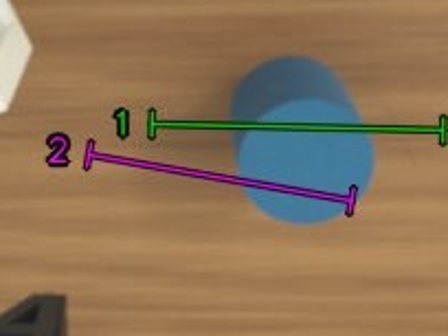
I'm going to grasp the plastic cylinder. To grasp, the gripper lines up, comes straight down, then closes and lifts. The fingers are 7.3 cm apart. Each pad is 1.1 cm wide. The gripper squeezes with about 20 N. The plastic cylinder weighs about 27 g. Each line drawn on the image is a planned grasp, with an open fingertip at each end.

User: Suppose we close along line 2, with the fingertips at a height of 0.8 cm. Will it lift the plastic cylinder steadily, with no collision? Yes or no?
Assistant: No
